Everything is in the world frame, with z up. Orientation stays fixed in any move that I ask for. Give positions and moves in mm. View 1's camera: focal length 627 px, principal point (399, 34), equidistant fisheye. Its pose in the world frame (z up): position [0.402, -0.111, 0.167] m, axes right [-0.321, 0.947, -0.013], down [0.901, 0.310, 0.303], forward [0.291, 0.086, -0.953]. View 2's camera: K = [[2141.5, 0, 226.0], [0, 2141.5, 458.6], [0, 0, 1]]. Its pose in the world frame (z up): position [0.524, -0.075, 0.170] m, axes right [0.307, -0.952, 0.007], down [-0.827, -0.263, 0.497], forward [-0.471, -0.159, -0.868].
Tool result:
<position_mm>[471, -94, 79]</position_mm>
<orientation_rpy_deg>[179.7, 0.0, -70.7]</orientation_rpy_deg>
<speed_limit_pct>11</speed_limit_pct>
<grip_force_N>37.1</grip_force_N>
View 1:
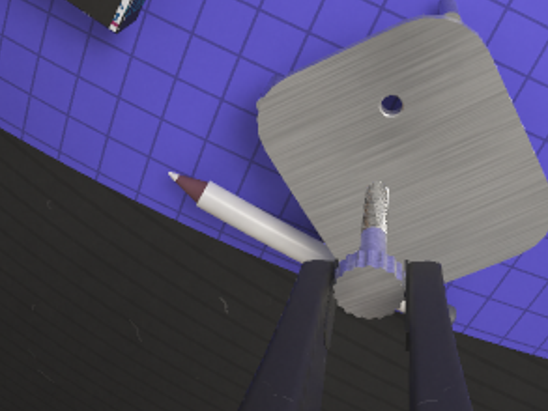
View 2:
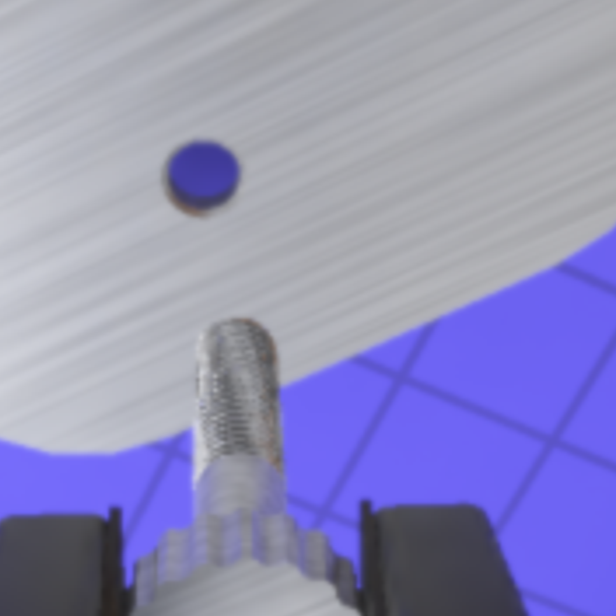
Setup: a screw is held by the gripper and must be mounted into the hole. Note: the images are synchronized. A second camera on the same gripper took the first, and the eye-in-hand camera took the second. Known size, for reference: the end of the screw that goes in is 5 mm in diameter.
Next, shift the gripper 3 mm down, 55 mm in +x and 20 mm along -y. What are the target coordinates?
[526, -114, 76]
